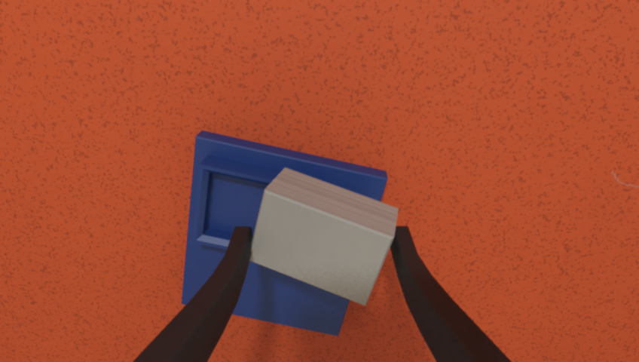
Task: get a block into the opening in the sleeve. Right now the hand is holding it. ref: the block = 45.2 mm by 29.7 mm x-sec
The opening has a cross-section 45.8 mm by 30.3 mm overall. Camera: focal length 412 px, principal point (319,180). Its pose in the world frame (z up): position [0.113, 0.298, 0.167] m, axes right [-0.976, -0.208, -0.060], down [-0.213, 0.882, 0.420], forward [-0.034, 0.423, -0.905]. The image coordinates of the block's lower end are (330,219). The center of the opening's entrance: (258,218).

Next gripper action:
Swing the block's rear end 11° right, pivoting on its leading end. Twist it 3° counterclockwise, as seen from its rear end. Shift the block 28.3 mm left and 11.1 mm away from the camera. Then slide it straight in.
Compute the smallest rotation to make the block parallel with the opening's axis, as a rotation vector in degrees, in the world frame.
[-1, -11, 0]
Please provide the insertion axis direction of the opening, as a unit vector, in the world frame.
[0.00, 0.00, -1.00]
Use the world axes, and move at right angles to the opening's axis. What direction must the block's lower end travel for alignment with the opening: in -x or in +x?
+x
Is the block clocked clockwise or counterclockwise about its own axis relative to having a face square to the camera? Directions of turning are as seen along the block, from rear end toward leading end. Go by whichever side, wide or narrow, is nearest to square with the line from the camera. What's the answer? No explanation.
Counterclockwise
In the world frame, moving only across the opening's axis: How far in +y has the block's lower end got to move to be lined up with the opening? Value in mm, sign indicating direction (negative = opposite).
10.7
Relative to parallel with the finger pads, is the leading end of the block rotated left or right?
Right
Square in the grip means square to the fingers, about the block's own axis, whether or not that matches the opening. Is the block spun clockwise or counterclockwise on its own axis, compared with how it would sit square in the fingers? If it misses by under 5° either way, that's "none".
Clockwise
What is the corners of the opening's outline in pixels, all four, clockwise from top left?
(207,174), (320,198), (305,259), (201,237)
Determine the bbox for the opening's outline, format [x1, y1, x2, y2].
[201, 174, 320, 259]
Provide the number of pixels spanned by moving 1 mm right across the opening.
2.4
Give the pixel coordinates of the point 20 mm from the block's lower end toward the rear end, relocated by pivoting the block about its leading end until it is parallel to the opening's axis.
(328,248)
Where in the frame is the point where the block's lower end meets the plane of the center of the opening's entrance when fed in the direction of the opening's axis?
(330,211)
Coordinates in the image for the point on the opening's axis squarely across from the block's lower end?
(255,227)
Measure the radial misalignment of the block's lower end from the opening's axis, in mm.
30.4 mm
